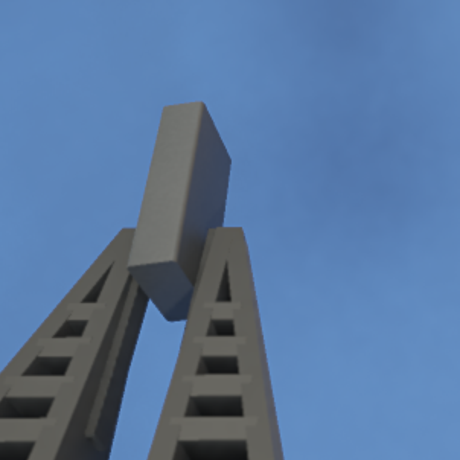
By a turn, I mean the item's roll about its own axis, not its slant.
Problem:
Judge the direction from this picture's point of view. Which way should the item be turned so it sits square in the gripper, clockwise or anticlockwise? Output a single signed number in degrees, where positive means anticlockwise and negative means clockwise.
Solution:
-7

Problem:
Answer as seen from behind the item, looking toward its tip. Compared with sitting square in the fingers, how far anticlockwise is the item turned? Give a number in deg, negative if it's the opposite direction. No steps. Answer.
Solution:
7
